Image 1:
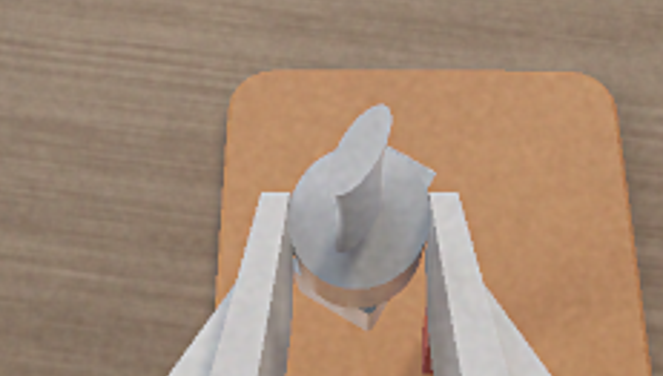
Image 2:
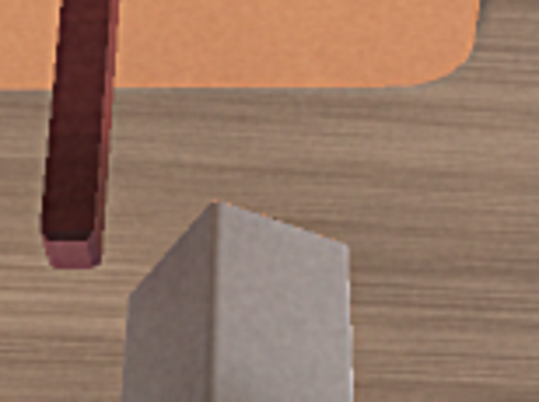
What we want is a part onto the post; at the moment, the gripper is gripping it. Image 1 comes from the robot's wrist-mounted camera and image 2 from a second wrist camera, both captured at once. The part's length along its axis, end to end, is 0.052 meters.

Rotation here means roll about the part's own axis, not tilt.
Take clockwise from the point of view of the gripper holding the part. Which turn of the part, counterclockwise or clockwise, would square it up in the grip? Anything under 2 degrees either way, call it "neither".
Counterclockwise
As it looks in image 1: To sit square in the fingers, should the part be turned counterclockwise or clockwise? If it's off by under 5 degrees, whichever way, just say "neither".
Counterclockwise
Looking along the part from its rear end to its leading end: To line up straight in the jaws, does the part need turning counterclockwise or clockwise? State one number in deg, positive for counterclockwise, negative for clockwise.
30
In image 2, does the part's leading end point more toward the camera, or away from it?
Away
